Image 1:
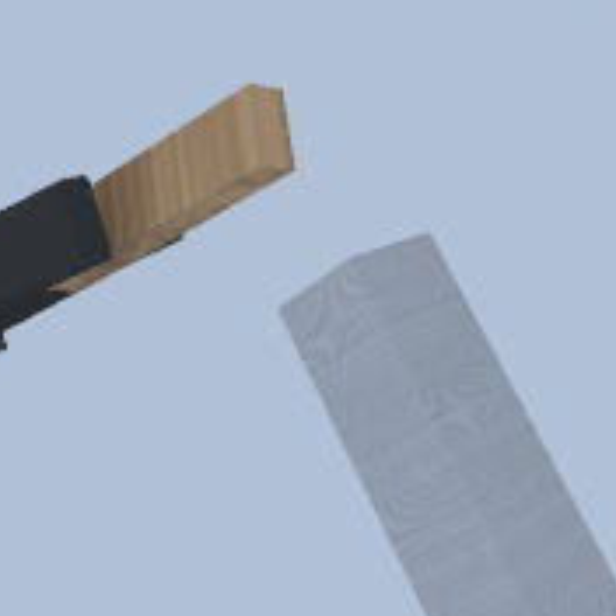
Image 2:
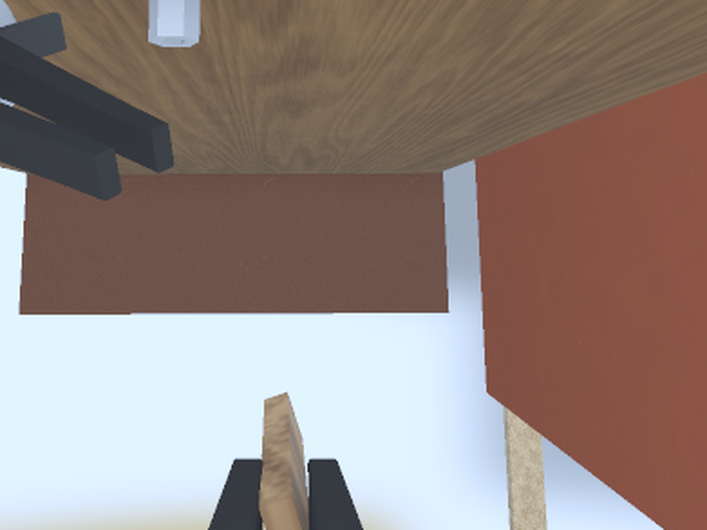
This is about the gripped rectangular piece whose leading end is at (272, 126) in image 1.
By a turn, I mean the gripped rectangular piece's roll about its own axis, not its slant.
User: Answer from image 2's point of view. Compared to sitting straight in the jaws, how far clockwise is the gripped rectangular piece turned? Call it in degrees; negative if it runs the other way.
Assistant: -18
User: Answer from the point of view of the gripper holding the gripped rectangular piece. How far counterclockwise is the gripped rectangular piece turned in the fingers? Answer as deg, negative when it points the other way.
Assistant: 18
